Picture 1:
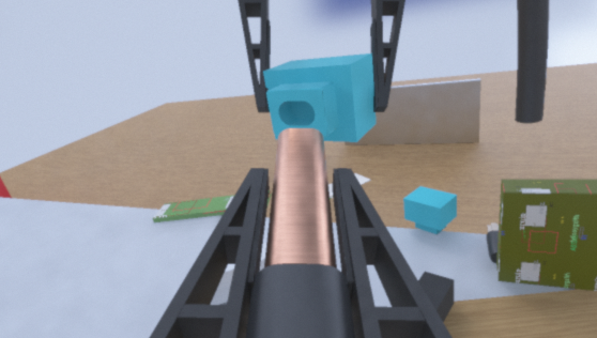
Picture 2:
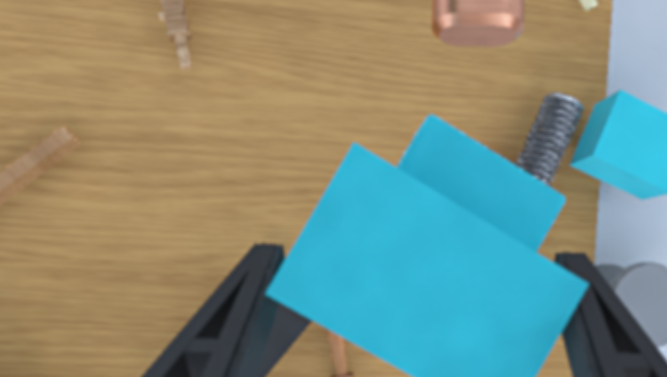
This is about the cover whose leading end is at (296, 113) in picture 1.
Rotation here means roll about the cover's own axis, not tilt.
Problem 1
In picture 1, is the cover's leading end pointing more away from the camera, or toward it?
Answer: Toward
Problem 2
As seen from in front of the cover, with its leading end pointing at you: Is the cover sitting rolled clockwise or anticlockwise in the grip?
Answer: Anticlockwise
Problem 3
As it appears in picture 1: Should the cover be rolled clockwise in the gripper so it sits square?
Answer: Yes
